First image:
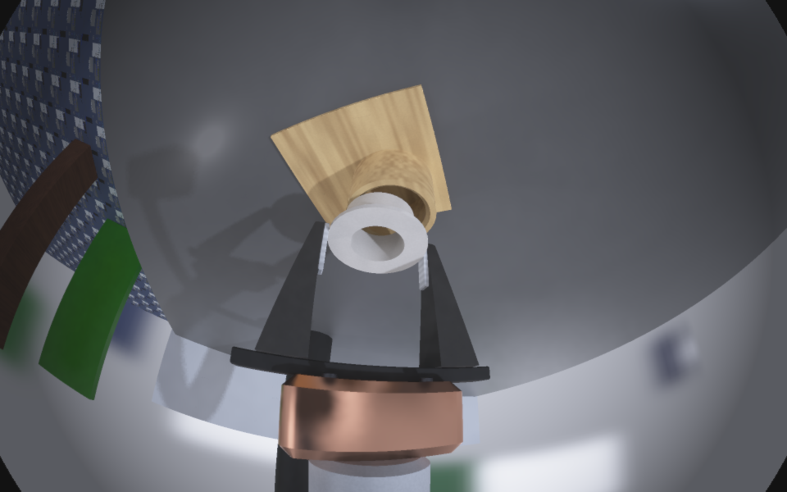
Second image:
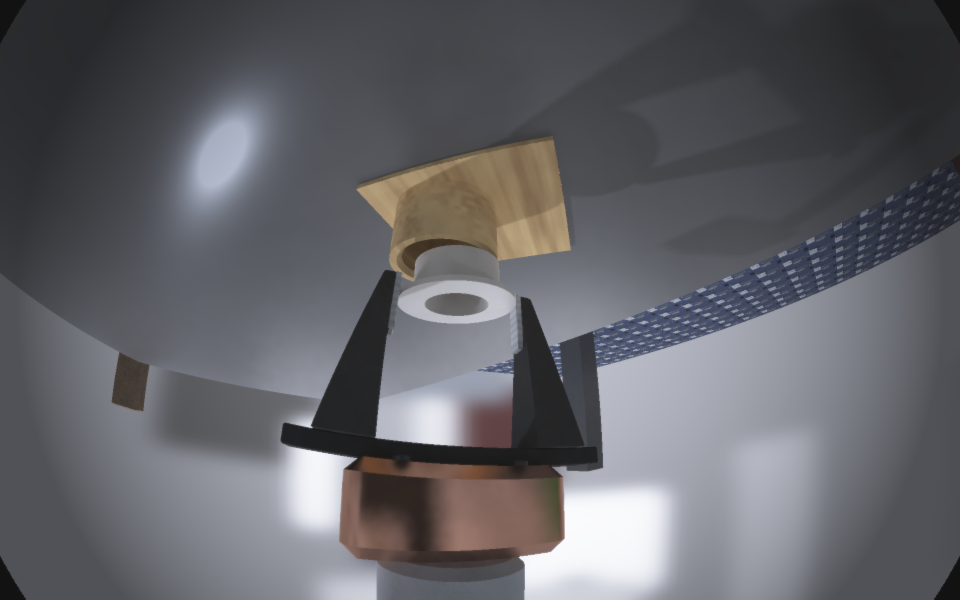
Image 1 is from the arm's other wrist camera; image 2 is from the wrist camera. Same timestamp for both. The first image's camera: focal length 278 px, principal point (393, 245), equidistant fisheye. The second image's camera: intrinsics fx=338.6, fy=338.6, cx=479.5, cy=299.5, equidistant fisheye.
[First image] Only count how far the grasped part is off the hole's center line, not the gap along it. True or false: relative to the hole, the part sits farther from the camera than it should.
True

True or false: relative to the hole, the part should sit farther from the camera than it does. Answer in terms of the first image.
False

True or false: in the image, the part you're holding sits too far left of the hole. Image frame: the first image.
True

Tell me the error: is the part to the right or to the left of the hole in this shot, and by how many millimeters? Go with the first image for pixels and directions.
To the left, 5.5 millimeters

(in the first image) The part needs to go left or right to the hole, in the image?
Right
